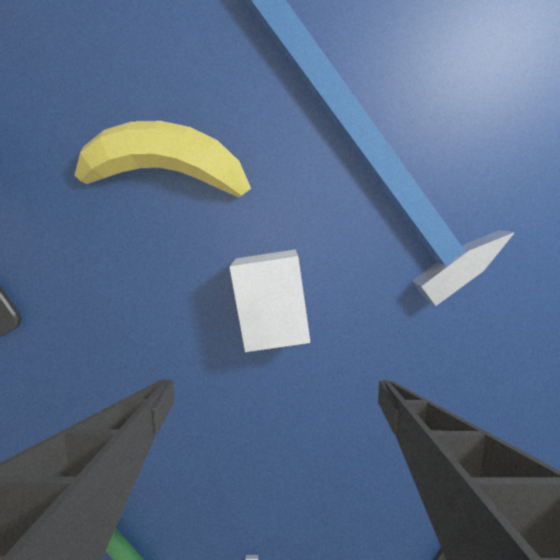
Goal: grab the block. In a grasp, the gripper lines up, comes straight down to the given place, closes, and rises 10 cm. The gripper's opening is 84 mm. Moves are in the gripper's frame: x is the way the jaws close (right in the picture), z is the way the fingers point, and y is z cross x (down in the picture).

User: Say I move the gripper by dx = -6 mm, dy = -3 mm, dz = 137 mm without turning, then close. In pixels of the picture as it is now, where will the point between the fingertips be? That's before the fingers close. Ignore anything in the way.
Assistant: (270, 298)

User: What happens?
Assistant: It's held firmly, and lifts cleanly.
